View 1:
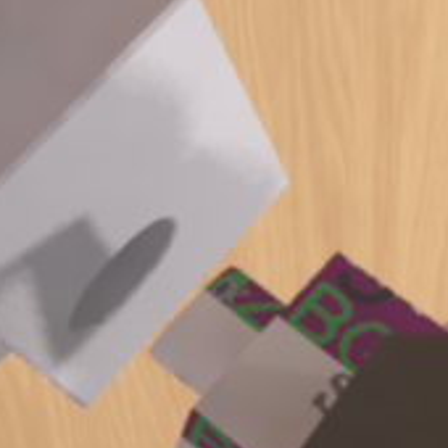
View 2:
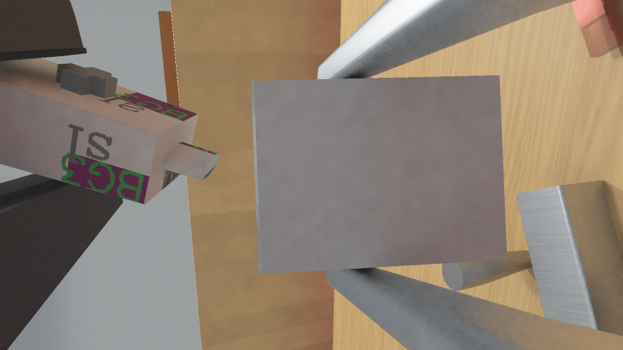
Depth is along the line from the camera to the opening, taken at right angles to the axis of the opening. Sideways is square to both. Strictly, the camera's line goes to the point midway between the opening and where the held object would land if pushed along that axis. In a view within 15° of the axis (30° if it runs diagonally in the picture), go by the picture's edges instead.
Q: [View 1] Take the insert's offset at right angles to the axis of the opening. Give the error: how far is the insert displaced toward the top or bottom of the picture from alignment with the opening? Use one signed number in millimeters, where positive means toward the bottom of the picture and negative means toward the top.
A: -1 mm
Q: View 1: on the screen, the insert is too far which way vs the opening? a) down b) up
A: b
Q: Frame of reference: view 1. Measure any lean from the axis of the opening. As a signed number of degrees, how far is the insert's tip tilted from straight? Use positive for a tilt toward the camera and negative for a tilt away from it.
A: +20°
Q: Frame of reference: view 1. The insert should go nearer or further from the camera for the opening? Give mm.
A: Further, 2 mm.
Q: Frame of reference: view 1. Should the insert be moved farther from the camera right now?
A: Yes
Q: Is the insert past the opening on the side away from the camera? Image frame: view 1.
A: No
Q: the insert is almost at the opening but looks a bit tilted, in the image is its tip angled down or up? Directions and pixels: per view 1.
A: its tip is angled up.
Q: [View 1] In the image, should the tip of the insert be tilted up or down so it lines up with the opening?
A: down
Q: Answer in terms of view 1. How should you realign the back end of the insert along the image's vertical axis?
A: Tilt it up
